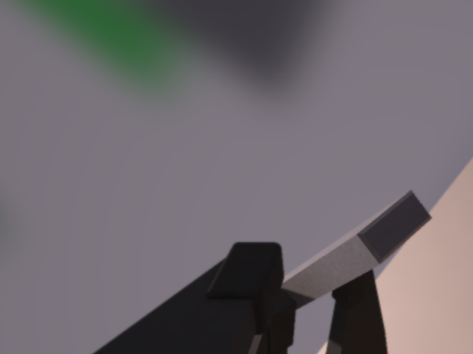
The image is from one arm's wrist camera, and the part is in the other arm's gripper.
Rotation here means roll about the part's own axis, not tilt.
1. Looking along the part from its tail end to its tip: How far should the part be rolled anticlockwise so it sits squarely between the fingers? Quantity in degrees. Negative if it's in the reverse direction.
9
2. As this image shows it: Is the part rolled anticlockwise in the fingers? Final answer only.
Yes
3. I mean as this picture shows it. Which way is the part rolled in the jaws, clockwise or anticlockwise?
Anticlockwise
